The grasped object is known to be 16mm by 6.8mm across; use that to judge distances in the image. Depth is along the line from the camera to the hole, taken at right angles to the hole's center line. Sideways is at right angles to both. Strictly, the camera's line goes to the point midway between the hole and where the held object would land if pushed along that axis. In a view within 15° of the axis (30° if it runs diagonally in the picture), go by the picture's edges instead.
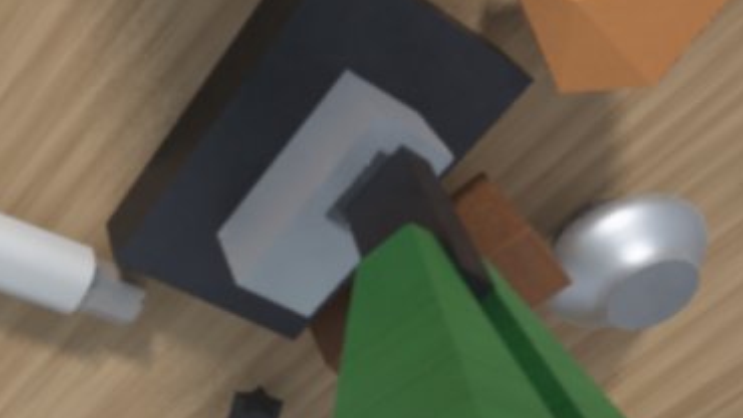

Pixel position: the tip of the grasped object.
(385, 185)
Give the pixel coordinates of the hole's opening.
(365, 193)
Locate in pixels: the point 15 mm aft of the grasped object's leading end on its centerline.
(403, 226)
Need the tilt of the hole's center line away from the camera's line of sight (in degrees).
38°
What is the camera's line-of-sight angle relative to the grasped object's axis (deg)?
32°
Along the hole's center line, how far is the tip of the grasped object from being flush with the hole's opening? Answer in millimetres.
2.5 mm
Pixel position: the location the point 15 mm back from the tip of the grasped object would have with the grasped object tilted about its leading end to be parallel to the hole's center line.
(414, 229)
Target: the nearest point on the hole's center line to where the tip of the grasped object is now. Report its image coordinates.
(369, 200)
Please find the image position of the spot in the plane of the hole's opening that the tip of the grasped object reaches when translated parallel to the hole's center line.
(380, 178)
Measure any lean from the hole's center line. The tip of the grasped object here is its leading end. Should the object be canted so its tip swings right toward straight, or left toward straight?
Left
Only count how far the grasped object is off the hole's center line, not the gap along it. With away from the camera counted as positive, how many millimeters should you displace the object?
1.1 mm
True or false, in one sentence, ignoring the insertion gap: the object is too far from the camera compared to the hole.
False, it is not too far from the camera.
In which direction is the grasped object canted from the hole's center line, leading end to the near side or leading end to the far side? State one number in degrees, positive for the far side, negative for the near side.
7
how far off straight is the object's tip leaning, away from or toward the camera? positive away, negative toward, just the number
+7°
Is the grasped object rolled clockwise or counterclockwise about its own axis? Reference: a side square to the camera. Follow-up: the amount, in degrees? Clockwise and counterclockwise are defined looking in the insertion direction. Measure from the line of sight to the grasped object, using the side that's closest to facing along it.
Counterclockwise, 29°
